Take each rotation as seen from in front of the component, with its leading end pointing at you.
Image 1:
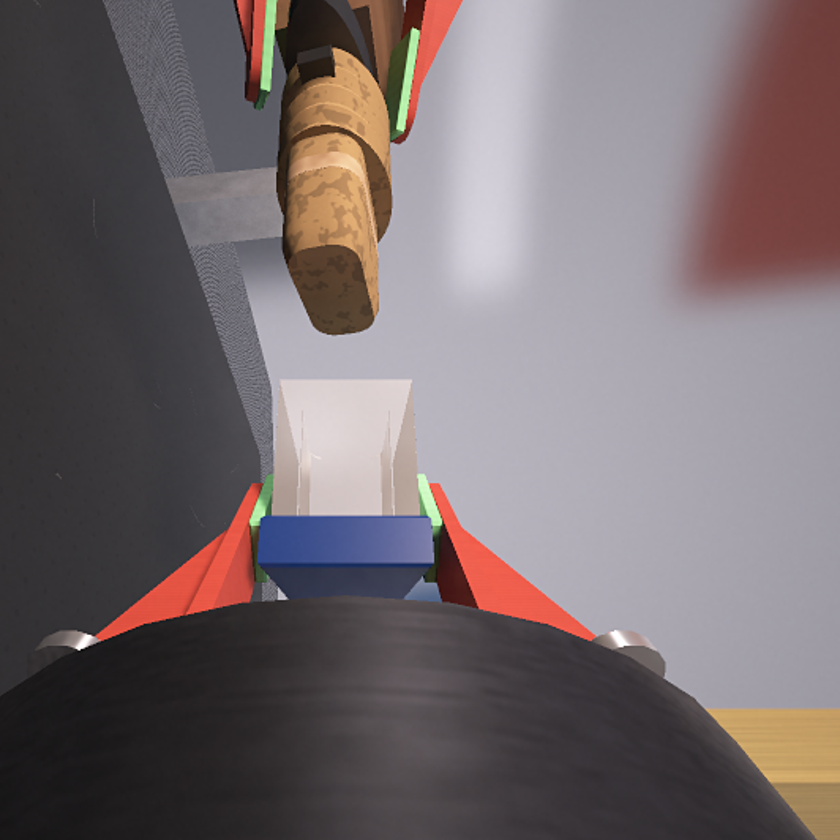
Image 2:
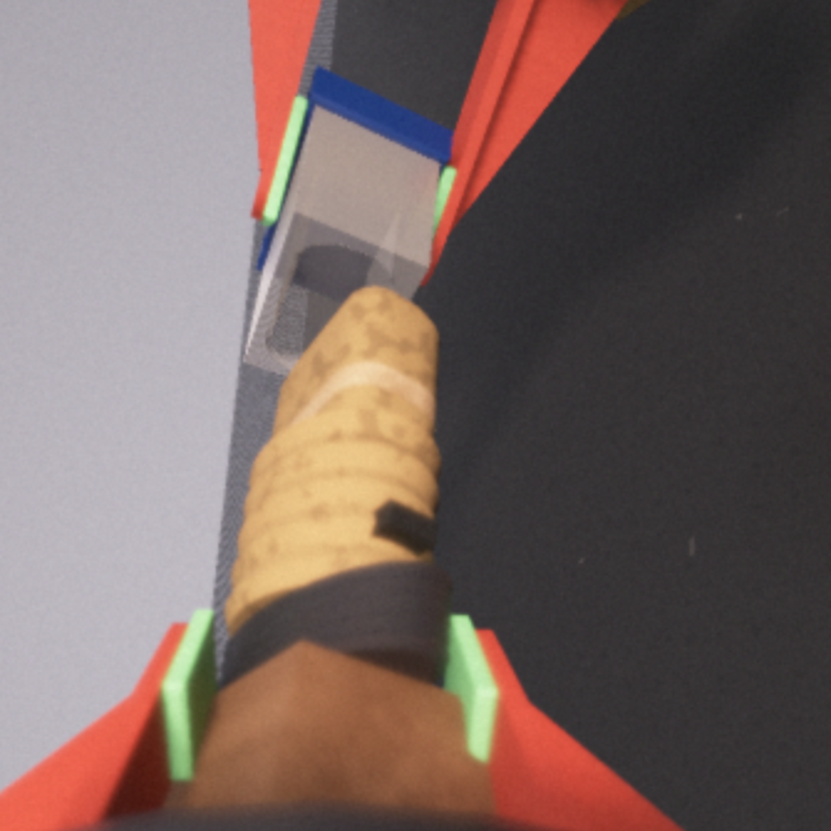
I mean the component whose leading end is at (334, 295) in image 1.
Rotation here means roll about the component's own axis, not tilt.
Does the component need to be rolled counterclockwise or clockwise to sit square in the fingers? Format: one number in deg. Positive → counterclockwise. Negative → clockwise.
-31
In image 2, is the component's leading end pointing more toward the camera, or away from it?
away
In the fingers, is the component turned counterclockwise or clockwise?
counterclockwise
